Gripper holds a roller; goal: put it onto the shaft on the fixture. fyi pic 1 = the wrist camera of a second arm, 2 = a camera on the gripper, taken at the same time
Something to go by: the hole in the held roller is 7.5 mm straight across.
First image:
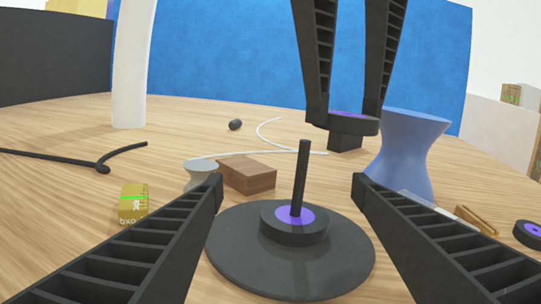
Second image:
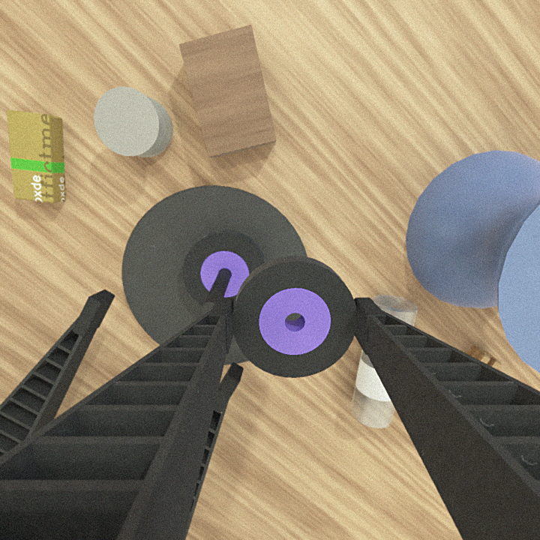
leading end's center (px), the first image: (344,129)
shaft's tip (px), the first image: (305,140)
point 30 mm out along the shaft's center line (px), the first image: (311,90)
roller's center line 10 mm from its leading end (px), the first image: (346,114)
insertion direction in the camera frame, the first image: [-0.10, 0.96, 0.27]
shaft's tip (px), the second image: (210,309)
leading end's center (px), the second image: (292,311)
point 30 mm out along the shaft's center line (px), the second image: (195,344)
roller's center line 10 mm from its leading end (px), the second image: (294,321)
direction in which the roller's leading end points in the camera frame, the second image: [-0.02, -0.26, 0.97]
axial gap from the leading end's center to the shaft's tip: 6.3 mm
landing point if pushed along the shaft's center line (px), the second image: (291,305)
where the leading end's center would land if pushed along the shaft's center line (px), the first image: (343,138)
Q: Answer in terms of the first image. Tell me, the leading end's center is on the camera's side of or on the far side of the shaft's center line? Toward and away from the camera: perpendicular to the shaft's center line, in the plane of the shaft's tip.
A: far side
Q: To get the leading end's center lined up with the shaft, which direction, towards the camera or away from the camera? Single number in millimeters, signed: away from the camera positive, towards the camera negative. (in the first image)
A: -24.3
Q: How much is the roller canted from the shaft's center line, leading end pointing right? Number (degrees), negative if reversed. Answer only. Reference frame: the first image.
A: 0
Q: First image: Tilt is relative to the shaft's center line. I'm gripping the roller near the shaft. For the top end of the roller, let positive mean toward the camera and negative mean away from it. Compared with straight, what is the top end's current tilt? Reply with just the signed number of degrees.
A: -2
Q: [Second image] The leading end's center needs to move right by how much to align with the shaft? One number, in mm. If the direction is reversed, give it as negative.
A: -33.1
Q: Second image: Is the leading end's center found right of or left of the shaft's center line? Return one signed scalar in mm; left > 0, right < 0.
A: -33.1
